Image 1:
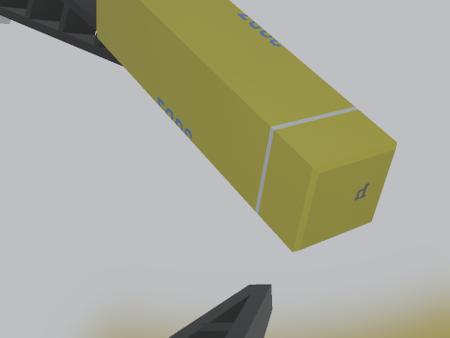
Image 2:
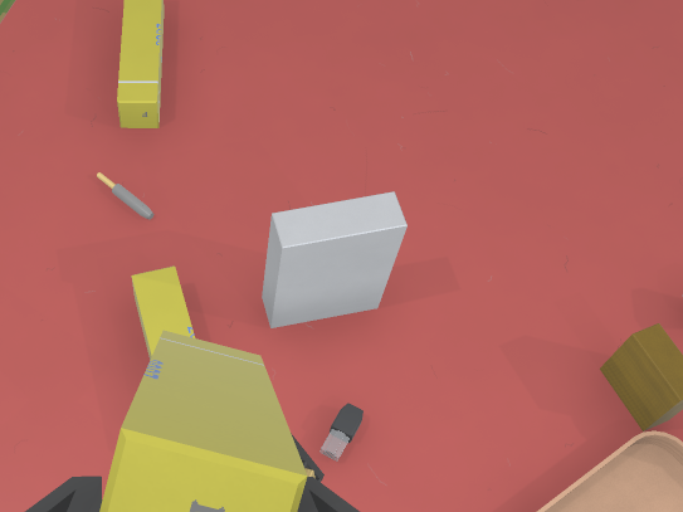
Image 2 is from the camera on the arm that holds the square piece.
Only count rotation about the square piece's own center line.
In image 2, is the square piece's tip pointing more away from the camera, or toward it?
Away
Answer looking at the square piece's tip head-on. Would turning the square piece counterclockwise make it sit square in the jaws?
No
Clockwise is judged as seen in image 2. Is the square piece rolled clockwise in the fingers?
Yes
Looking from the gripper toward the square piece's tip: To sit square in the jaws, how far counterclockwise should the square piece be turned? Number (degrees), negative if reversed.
+15
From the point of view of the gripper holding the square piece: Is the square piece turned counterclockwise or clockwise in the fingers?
Clockwise
